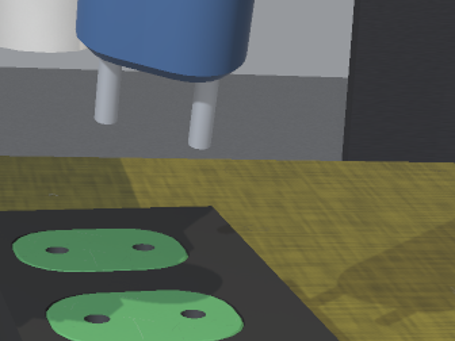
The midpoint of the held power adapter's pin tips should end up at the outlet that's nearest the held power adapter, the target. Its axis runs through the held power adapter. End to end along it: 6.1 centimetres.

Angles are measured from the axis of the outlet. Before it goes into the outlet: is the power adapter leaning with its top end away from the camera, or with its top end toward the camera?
toward
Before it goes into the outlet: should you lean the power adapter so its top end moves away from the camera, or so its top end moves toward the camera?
away
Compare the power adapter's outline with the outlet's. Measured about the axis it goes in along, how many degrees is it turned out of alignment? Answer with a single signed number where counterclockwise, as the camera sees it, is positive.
-32 degrees
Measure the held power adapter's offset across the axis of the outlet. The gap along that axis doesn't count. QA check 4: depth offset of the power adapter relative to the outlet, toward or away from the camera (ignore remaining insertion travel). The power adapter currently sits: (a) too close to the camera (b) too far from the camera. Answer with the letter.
b
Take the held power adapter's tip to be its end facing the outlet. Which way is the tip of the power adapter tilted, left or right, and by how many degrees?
Left, 4 degrees
